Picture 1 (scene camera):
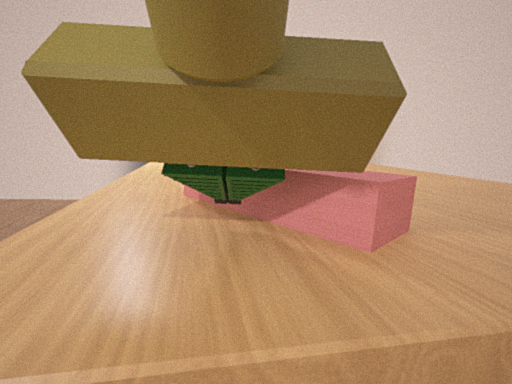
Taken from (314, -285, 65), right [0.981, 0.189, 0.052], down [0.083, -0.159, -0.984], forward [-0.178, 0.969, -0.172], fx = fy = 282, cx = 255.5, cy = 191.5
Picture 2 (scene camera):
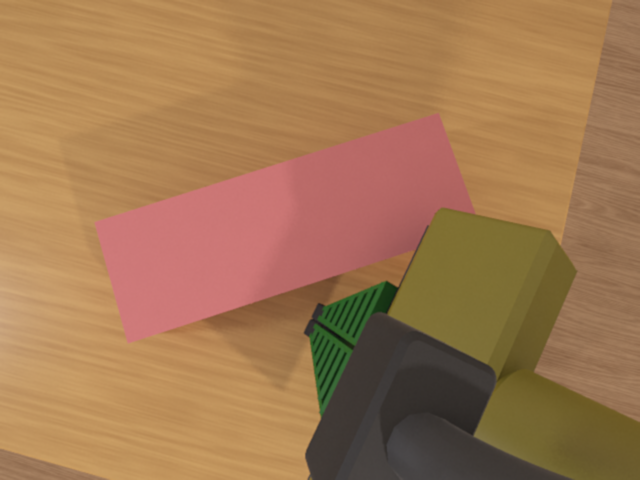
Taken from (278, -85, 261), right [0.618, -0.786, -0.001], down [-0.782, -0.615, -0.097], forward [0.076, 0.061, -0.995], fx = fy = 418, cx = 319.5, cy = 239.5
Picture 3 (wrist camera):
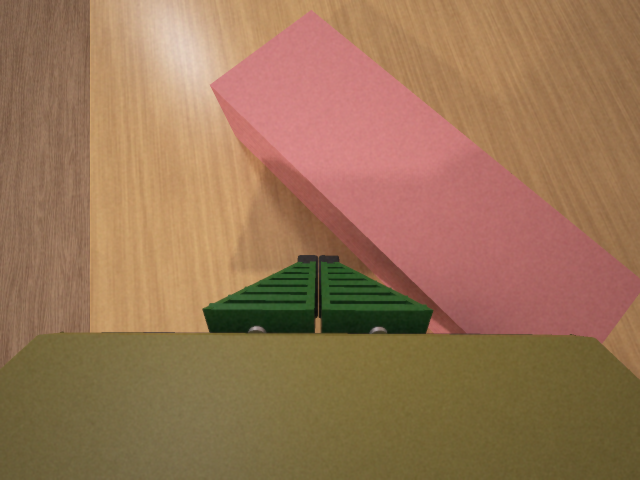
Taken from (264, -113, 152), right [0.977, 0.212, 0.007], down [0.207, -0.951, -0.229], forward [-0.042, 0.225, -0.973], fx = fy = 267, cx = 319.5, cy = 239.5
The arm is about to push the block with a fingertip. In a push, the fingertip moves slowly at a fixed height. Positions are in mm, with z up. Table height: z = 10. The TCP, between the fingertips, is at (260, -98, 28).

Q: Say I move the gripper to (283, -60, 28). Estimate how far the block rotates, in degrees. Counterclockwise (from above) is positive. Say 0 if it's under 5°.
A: 0

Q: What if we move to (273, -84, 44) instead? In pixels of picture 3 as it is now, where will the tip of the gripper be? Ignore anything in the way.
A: (356, 237)
